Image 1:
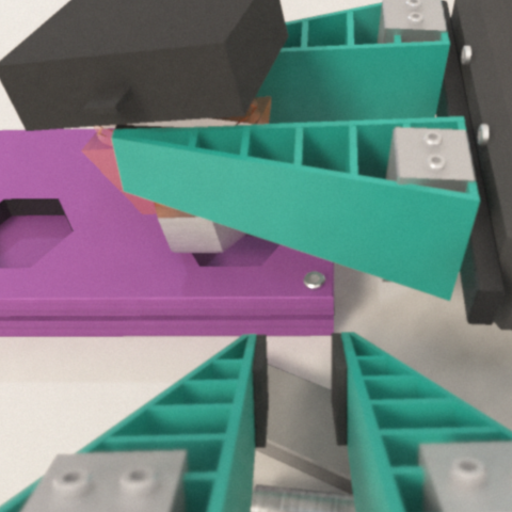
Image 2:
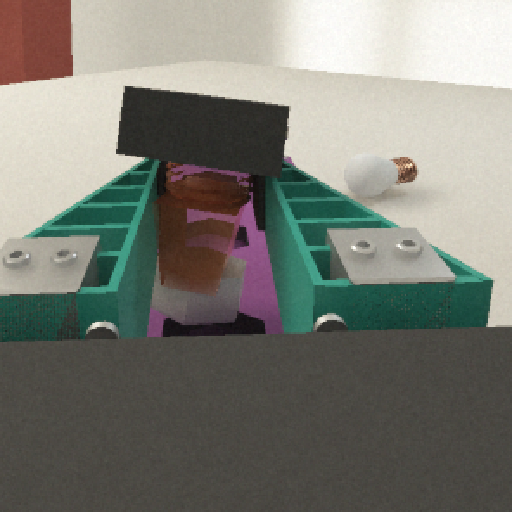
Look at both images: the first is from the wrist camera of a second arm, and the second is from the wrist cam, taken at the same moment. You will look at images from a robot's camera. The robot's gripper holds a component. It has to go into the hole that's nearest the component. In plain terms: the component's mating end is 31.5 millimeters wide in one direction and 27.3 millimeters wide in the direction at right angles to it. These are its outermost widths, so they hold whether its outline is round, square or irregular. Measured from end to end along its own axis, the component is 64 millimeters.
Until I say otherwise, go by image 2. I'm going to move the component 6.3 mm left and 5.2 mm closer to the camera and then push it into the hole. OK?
No. That move goes the wrong way. Tilt the component's back end 6° left and 9° closer to the camera, pivoting on its tip. Twist it 10° counterclockwise, as seen from its back end. Move the component 6.3 mm right and 5.2 mm closer to the camera. Then slide it straight in.
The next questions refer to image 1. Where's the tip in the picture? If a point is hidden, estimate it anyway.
[212, 224]
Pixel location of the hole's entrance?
[235, 229]
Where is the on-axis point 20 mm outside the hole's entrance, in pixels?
[227, 179]
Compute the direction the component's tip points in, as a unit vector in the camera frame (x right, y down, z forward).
[0.19, 0.75, 0.63]
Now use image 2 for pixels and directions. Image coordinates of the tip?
[194, 303]
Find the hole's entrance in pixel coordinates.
[214, 338]
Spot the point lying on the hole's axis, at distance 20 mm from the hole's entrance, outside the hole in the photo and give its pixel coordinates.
[216, 277]
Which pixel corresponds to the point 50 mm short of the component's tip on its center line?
[215, 142]
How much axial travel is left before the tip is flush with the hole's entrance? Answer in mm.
8.0 mm
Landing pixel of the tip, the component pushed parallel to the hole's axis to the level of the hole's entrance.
[194, 327]
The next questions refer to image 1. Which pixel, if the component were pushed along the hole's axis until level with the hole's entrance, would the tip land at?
[216, 243]
